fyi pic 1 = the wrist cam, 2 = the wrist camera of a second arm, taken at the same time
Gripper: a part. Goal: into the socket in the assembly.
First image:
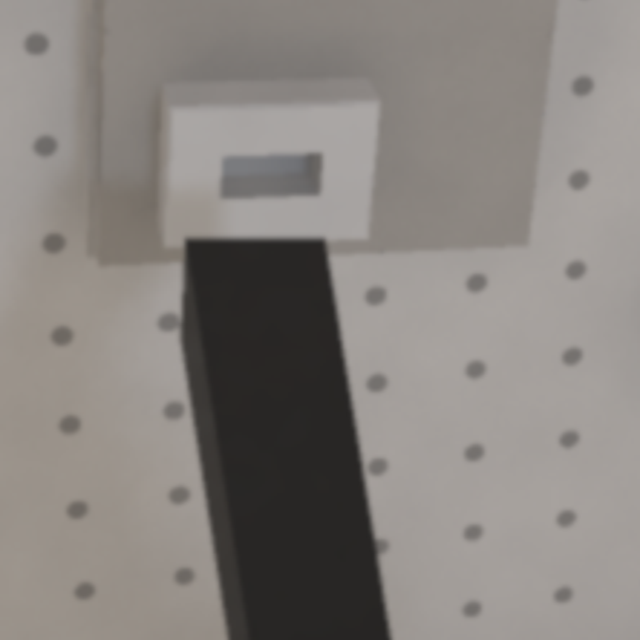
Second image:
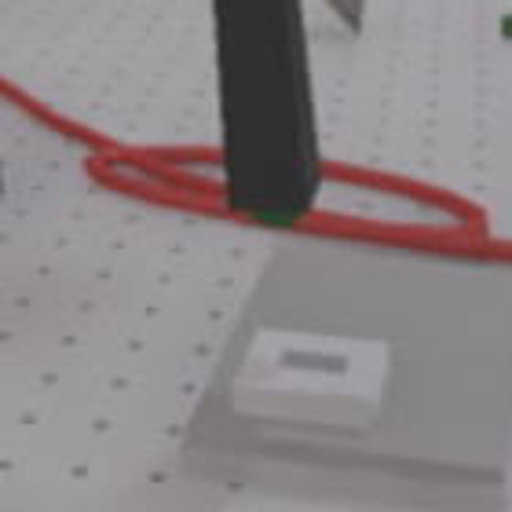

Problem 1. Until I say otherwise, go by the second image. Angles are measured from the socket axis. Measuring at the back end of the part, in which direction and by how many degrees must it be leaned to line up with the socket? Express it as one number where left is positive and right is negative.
-4°
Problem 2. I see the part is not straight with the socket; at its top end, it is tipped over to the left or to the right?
It is tipped to the left.
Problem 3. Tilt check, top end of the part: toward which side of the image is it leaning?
Left
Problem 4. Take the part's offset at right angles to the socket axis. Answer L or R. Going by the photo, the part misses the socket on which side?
L
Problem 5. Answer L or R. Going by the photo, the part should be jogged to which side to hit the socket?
R
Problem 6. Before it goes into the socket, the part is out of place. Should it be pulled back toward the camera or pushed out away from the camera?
Pulled back
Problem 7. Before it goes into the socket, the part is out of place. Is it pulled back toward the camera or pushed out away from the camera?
Pushed out
